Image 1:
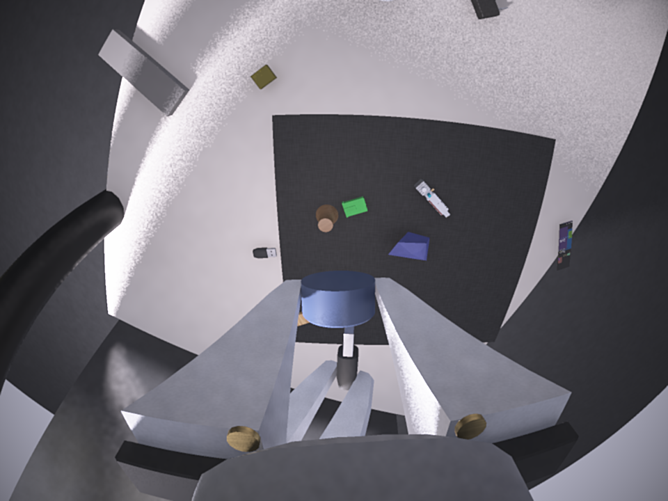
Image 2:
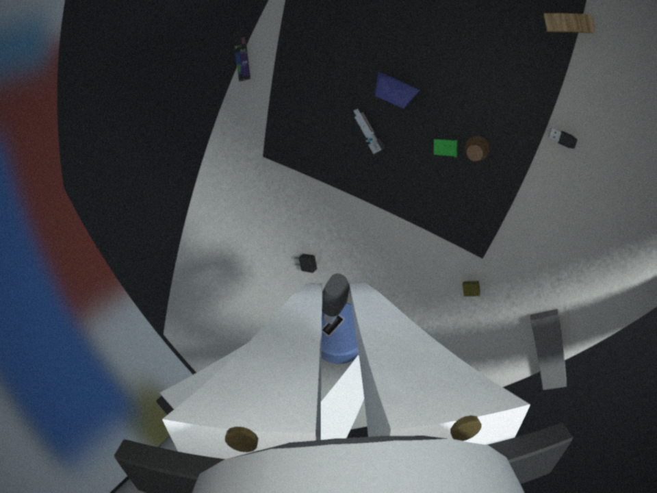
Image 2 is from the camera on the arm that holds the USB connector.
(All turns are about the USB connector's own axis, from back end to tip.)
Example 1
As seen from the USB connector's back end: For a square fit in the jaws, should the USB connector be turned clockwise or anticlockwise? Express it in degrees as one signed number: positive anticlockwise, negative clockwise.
31.4

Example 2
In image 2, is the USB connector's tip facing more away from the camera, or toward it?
Away
